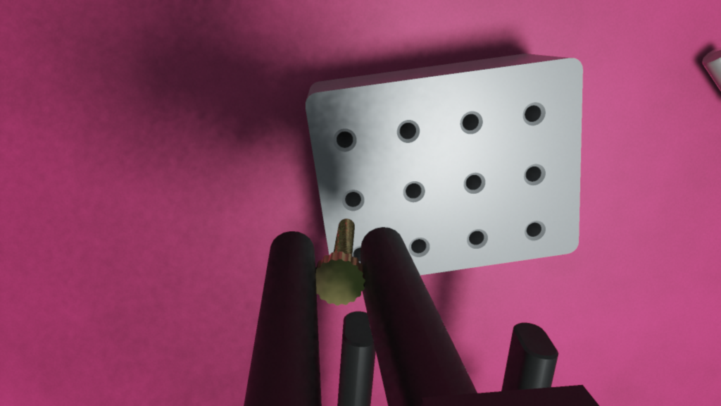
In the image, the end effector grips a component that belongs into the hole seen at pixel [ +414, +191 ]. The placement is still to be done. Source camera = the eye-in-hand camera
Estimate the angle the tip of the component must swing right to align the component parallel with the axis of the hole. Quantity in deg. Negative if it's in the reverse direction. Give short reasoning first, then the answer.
Tip at (346, 225)
30 mm back along its center line: (339, 275)
If it were straight, that would be at (351, 273)
The difference has a component of 12.0 px left
At about 4.25 px/mm, that's 12.0 / 4.25 = 2.8 mm
Its back end leans asin(2.8 / 30) = 5° that way, so its tip points right
Answer: -5
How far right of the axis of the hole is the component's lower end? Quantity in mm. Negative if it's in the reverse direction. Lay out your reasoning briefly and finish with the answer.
Tip at (346, 225), hole at (414, 191)
Gap along the axis ≈ 21.3 mm
Pushed straight in, it lands at (344, 202)
Its miss has a component of 69.7 px left
Scale that way ≈ 3.0 px/mm
Offset = 69.7 / 3.0 = 23.2 mm
Answer: -23.2
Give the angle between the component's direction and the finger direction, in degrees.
8
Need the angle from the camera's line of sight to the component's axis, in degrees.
23
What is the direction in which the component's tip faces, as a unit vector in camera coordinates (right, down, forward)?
[0.03, -0.34, 0.94]
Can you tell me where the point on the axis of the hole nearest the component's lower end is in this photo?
(426, 213)
